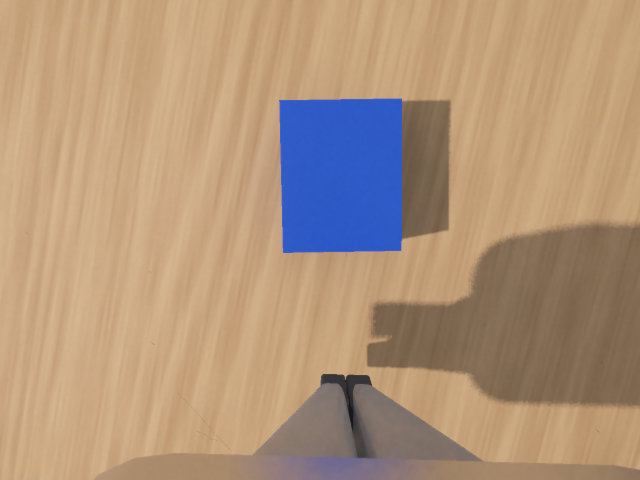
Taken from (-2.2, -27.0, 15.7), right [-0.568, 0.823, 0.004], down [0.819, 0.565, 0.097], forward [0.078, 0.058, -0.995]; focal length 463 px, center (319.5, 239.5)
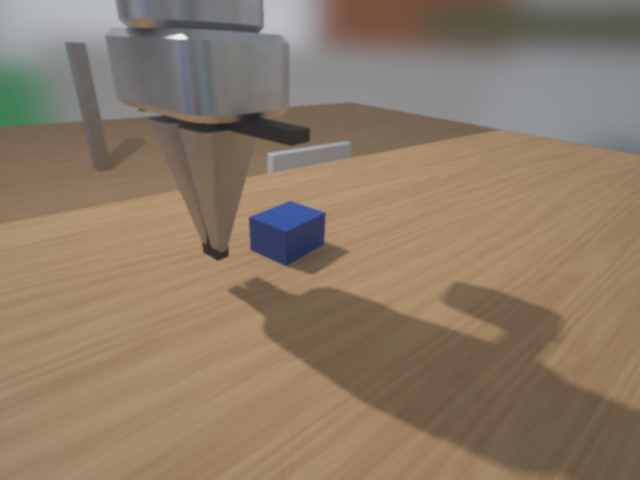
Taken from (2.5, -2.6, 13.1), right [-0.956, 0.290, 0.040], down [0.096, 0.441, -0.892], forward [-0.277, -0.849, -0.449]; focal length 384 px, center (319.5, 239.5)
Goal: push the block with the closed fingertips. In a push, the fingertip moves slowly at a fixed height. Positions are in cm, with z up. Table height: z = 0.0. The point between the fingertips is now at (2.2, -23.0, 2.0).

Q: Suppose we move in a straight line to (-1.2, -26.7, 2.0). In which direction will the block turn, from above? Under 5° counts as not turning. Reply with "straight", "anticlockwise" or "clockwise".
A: clockwise

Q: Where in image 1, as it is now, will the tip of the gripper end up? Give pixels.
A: (310, 227)

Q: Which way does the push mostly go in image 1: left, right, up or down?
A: up

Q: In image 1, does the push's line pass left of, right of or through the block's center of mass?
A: Left of it

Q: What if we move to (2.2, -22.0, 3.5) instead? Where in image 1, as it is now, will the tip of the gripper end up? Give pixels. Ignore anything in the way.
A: (379, 430)

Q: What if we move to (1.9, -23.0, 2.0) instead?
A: (351, 379)

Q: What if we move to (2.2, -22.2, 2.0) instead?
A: (368, 402)
